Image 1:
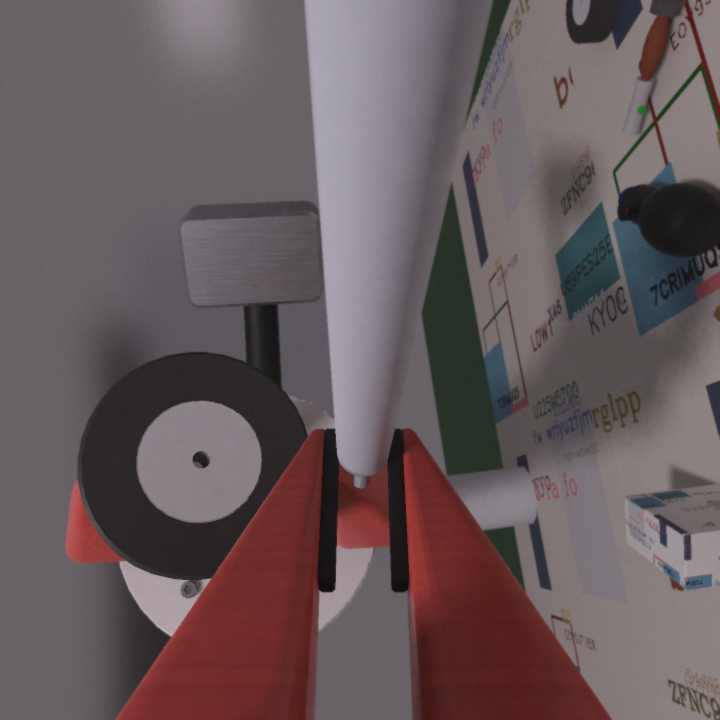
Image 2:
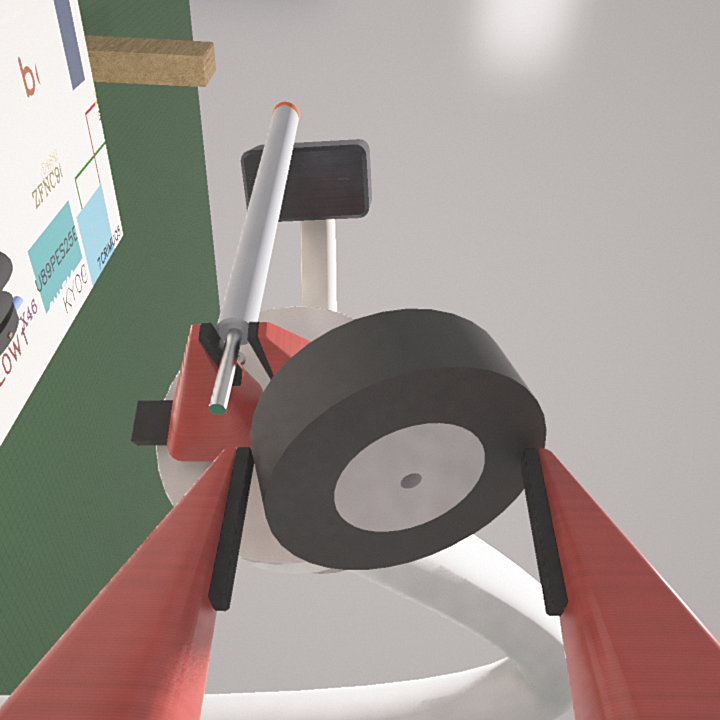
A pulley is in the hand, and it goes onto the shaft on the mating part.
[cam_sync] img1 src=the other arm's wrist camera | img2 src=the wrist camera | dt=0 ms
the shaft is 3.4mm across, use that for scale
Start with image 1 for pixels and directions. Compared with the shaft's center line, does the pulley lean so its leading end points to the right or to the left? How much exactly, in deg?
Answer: 18° right
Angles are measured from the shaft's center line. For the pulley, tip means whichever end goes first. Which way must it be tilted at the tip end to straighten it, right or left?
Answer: left
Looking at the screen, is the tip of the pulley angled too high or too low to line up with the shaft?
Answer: Too low
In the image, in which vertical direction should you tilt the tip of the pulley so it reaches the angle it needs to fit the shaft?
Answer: Up
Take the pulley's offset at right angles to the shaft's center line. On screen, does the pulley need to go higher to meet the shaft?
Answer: No
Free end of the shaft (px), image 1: (360, 479)
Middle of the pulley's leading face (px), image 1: (201, 459)
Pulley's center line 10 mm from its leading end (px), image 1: (196, 466)
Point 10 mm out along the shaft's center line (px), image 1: (360, 489)
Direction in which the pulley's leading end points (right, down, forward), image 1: [0.32, -0.29, -0.90]
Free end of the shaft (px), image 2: (217, 409)
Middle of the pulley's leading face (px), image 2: (382, 416)
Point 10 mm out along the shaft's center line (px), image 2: (207, 451)
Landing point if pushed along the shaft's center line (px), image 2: (383, 384)
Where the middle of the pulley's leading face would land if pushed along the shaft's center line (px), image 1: (193, 450)
